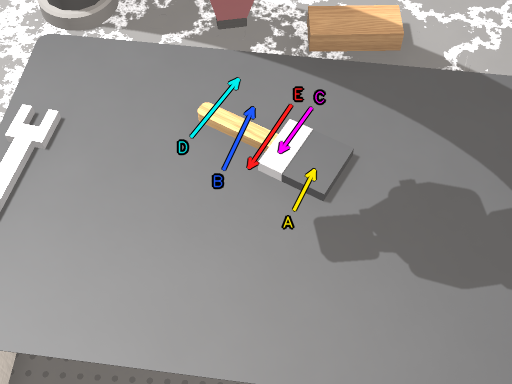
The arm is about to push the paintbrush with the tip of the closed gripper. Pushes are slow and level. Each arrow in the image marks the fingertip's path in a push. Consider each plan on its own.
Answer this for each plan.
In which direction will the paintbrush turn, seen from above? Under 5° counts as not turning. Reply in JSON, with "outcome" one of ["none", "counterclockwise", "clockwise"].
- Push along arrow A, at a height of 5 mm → {"outcome": "counterclockwise"}
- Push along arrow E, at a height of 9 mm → {"outcome": "counterclockwise"}
